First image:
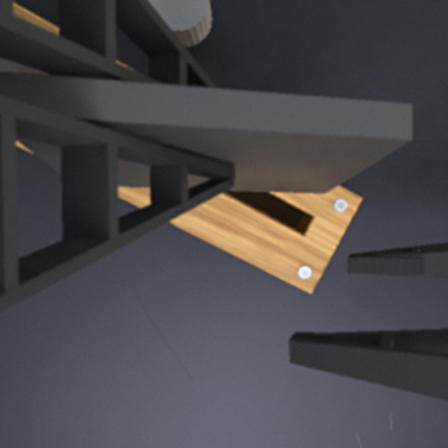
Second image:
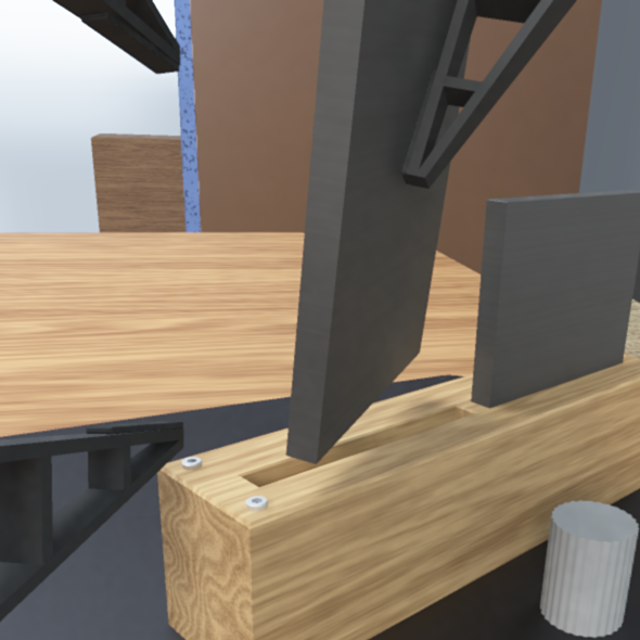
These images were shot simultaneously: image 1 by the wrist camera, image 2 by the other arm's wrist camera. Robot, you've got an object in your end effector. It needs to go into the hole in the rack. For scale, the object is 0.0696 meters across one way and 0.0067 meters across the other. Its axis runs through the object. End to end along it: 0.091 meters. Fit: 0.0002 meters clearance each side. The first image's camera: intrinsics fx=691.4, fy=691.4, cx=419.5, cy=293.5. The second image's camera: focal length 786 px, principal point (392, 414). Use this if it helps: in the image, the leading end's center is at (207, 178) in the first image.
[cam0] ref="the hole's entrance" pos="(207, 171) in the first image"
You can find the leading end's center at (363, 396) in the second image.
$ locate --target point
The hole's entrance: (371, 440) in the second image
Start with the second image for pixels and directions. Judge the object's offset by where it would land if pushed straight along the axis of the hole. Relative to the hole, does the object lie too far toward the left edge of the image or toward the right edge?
It lies too far toward the left edge.
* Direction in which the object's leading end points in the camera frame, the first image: [-0.31, -0.03, 0.95]
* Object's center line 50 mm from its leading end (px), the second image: (390, 183)
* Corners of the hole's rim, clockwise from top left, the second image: (240, 474), (456, 405), (476, 412), (259, 486)
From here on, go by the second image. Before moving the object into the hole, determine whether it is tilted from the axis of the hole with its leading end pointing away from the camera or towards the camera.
Away
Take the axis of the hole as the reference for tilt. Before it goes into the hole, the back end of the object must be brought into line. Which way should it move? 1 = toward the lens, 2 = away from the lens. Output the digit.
2
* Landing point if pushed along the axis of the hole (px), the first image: (209, 178)
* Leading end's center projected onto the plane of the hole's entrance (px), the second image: (362, 439)
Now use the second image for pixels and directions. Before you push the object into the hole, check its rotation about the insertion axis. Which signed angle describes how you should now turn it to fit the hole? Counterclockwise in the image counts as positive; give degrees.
-27°
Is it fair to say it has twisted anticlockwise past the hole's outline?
Yes
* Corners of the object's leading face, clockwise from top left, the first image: (76, 161), (324, 172), (325, 194), (76, 185)
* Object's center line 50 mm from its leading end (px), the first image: (210, 149)
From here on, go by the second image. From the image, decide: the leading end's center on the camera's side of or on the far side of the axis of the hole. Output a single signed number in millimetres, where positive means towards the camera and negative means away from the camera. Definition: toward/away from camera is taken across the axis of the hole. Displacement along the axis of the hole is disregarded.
0
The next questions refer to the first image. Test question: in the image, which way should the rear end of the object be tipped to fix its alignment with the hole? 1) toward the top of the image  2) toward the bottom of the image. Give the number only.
2
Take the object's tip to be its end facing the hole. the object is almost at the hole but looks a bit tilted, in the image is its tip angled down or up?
its tip is angled down.
